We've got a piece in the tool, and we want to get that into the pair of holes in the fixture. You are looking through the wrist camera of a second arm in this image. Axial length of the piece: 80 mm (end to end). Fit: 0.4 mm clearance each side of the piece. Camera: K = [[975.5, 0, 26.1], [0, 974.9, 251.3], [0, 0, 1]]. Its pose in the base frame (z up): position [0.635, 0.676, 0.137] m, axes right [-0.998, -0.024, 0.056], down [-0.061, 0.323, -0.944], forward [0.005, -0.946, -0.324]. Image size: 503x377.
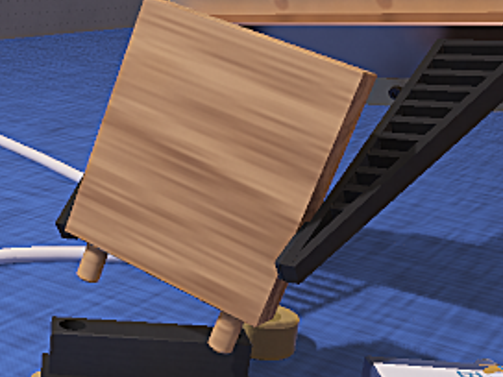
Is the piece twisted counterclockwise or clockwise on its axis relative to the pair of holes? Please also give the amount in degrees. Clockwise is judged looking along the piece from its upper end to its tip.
Clockwise, 33.1°
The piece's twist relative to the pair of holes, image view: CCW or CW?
CW
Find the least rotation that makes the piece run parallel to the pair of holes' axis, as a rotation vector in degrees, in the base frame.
[0, 14, 0]
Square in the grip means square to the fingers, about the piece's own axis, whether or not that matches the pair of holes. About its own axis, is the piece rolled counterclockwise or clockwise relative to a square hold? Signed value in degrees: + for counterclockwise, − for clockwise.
11.4
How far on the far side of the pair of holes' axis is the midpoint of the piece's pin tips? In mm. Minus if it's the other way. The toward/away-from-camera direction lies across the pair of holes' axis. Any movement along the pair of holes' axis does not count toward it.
-0.1
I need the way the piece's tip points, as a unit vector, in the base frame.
[0.24, 0.00, -0.97]
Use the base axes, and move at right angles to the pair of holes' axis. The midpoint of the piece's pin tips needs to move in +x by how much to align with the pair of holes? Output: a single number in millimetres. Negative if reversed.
-0.3
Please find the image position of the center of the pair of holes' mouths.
(150, 329)
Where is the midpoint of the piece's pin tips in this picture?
(150, 312)
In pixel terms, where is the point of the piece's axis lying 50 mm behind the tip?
(215, 145)
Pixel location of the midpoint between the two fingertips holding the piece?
(165, 250)
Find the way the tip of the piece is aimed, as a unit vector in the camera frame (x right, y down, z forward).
[-0.30, 0.90, 0.31]
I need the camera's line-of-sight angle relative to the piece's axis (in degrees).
70.9°
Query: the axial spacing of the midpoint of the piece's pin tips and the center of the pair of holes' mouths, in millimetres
5.3 mm
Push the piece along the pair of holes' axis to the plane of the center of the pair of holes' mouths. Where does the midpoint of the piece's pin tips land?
(148, 329)
